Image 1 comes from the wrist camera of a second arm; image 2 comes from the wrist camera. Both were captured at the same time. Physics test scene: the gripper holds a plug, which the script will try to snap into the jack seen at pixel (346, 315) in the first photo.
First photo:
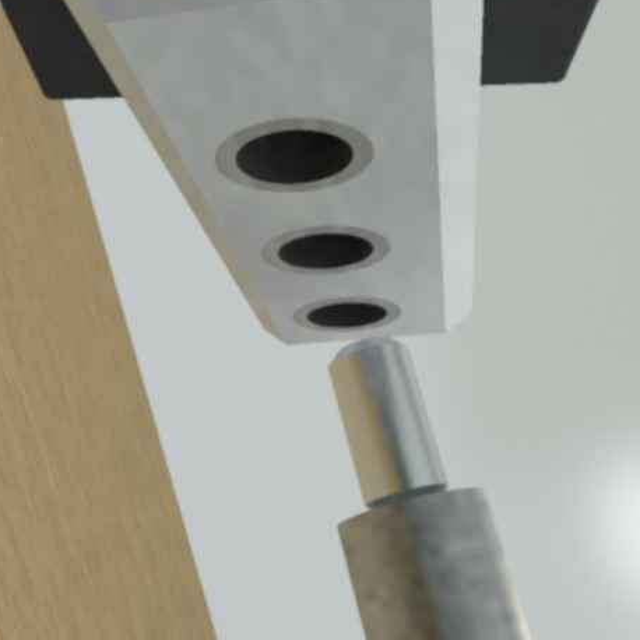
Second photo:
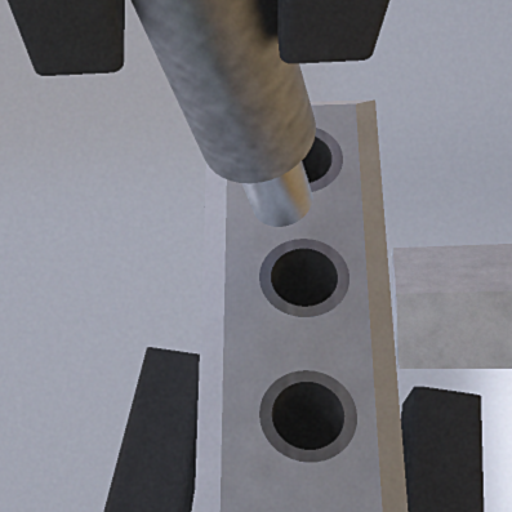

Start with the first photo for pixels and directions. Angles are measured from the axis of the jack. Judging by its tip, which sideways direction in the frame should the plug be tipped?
Right
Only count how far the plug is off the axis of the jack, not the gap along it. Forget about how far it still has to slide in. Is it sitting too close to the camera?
Yes
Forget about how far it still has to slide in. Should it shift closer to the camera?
No
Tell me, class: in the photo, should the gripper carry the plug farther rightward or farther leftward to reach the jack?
It should carry it farther leftward.
